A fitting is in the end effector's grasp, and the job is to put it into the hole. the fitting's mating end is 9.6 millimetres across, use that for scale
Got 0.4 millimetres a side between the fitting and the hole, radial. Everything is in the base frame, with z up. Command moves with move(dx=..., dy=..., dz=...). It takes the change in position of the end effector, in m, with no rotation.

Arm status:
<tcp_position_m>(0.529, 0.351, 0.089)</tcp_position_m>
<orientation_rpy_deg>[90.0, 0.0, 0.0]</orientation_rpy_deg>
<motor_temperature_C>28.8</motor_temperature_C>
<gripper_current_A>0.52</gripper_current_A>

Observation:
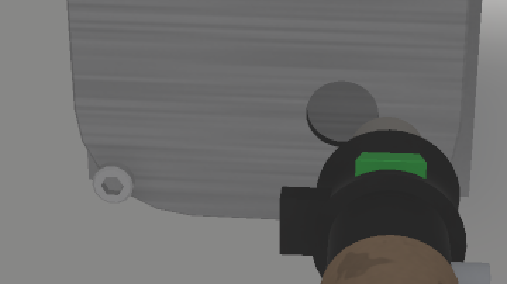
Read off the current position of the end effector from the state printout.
(0.529, 0.351, 0.089)
